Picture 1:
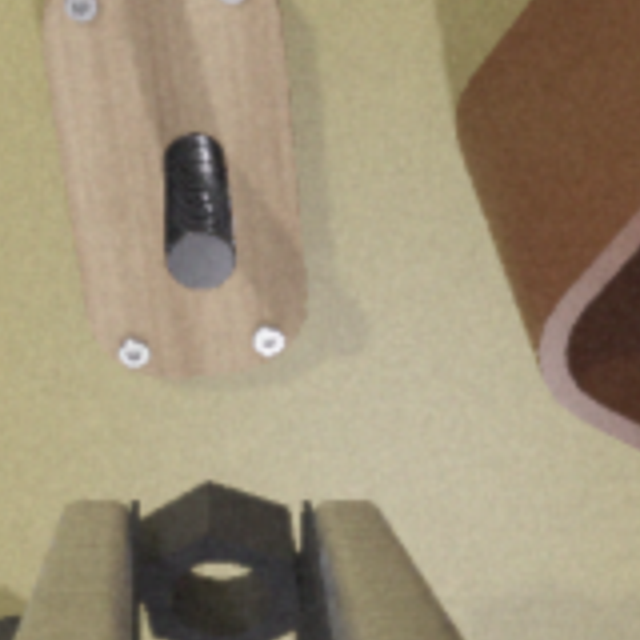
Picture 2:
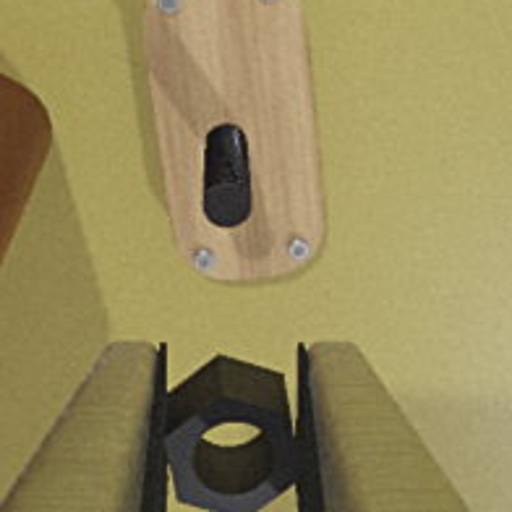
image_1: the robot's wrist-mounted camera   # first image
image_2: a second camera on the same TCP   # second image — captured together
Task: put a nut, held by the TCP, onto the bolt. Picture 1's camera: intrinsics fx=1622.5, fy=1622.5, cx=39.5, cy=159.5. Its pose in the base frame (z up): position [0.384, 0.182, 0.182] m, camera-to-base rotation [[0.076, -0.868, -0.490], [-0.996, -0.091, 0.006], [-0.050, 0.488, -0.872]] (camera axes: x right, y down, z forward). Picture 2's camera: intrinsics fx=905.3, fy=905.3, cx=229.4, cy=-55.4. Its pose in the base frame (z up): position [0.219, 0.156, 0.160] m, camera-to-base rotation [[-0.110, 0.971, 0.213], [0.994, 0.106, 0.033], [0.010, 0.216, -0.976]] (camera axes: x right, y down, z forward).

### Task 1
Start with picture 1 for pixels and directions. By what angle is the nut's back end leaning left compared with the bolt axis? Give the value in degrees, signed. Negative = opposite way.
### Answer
3
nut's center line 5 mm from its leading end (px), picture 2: (232,446)
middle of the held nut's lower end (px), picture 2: (229,411)
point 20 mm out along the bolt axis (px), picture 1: (208,371)
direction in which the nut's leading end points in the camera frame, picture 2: [-0.05, -0.19, 0.98]
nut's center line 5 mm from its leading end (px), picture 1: (220,584)
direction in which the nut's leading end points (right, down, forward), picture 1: [0.09, -0.51, 0.86]
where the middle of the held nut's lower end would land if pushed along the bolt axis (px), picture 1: (201,262)
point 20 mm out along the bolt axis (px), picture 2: (228,281)
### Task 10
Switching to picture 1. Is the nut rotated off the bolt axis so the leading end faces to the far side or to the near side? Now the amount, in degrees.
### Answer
near side, 1°
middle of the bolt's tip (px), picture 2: (227,206)
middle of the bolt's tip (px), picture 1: (201,262)
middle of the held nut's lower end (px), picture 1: (220,542)
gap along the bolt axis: 44.3 mm
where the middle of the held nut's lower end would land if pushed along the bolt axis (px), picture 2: (227,206)
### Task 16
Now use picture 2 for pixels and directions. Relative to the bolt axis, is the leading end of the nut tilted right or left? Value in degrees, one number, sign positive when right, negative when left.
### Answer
-3
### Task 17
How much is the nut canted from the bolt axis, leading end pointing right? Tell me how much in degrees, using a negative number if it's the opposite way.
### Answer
-3
